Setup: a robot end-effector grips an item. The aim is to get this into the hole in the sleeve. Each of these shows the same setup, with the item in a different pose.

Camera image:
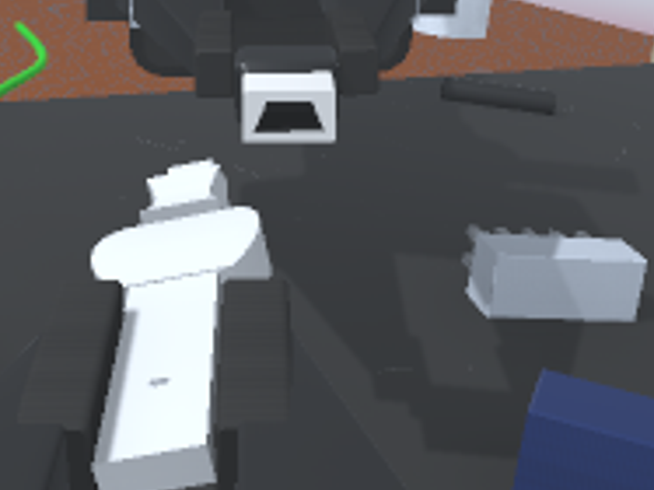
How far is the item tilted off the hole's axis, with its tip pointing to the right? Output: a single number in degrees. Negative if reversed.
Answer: 0
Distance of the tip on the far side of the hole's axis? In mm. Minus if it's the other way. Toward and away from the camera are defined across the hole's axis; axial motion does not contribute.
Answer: 0
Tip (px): (193, 174)
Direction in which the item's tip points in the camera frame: [0.00, -0.33, 0.94]
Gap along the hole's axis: 27 mm

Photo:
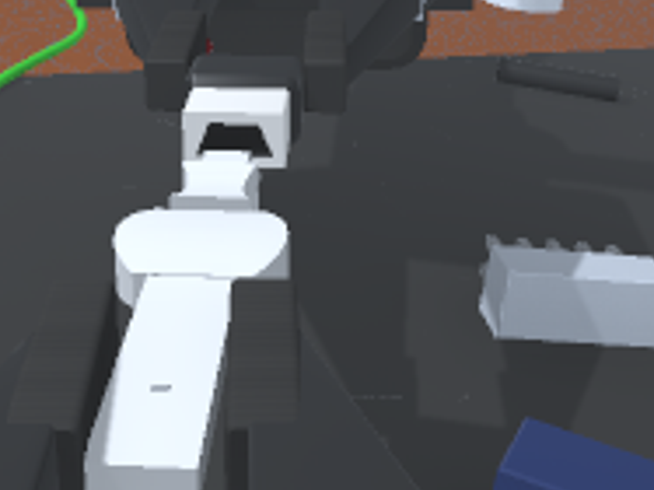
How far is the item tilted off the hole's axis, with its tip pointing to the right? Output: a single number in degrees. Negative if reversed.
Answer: 0
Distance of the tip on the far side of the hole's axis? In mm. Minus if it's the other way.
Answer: 0
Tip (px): (228, 162)
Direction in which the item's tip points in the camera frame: [0.09, -0.37, 0.92]
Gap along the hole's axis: 8 mm

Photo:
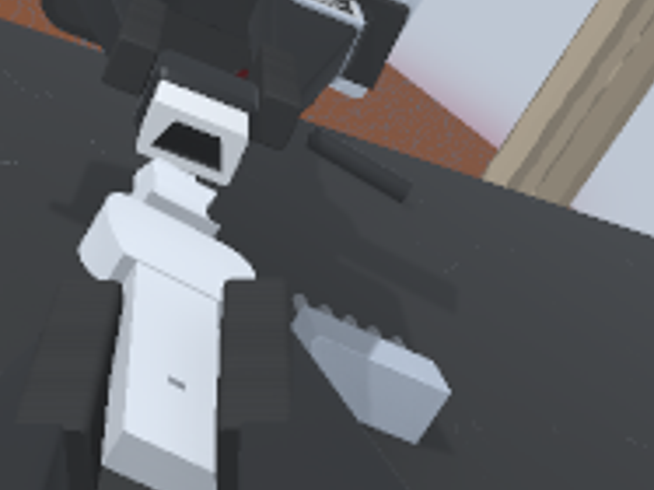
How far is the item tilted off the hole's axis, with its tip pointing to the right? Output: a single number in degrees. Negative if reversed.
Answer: -4
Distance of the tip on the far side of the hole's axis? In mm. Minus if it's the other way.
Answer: 1
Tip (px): (170, 176)
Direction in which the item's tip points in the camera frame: [-0.06, -0.32, 0.94]
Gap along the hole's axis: 11 mm

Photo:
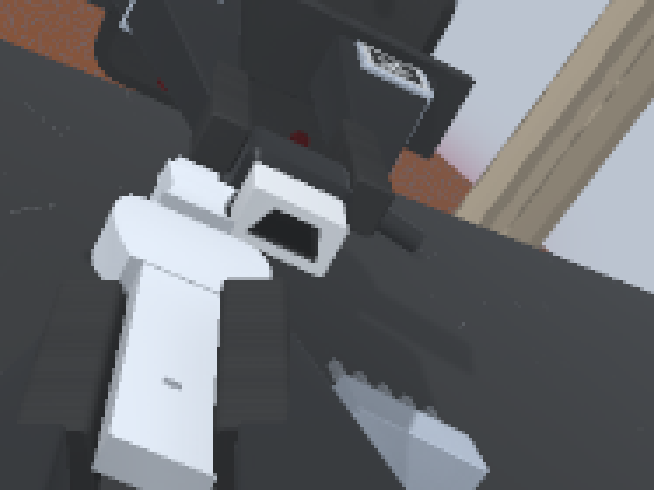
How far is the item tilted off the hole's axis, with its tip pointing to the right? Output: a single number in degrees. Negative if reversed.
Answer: 0
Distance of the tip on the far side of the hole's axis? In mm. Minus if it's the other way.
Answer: -9
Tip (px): (193, 174)
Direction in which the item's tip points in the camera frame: [0.00, -0.33, 0.94]
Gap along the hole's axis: 0 mm

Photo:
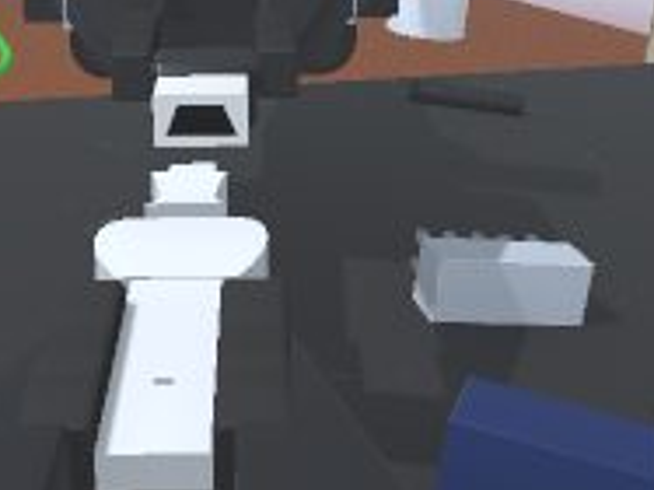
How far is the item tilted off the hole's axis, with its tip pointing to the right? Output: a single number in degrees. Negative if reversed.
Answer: 0
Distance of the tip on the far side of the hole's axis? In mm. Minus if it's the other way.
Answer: 0
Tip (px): (193, 174)
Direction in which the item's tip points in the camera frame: [0.00, -0.33, 0.94]
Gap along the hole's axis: 23 mm

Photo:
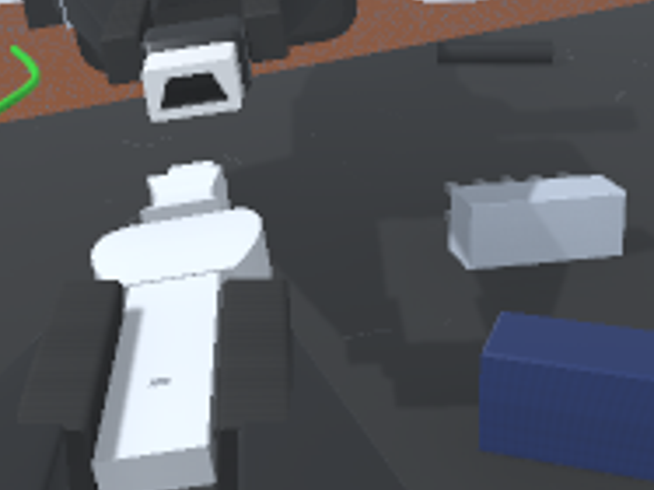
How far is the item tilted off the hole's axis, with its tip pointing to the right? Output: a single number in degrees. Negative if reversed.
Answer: 0
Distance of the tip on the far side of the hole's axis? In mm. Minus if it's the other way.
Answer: 4
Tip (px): (193, 174)
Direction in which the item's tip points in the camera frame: [0.00, -0.33, 0.94]
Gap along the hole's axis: 27 mm

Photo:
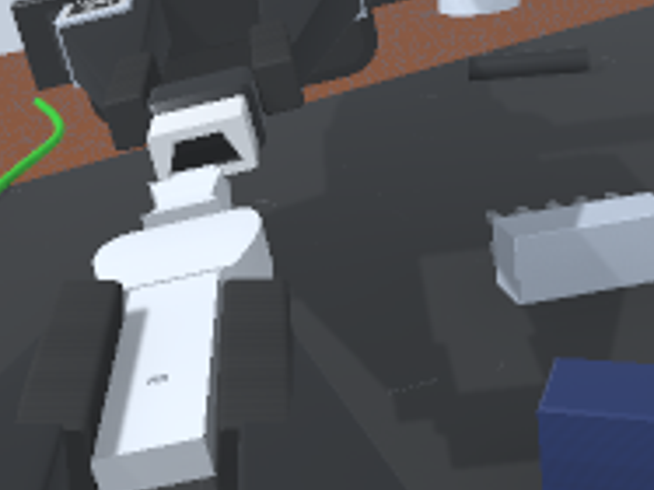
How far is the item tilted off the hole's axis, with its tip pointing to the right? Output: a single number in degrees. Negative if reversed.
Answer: 0
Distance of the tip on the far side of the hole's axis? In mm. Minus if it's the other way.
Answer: 0
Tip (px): (197, 180)
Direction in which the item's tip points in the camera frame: [0.01, -0.31, 0.95]
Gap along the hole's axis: 12 mm

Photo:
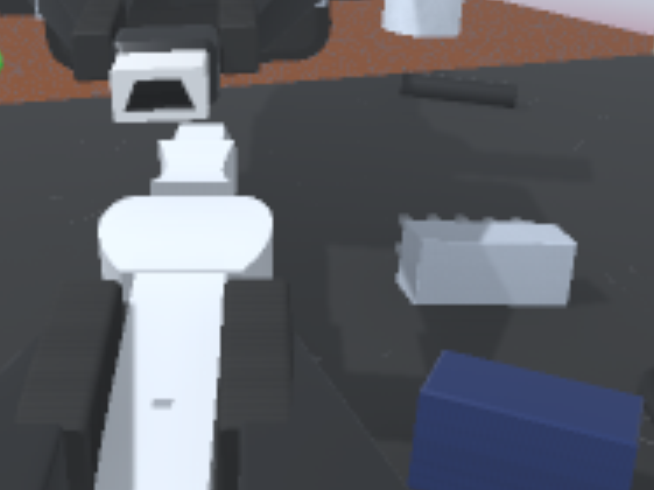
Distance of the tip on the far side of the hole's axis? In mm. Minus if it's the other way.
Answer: -4
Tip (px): (202, 134)
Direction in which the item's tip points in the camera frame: [0.03, -0.47, 0.88]
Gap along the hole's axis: 25 mm
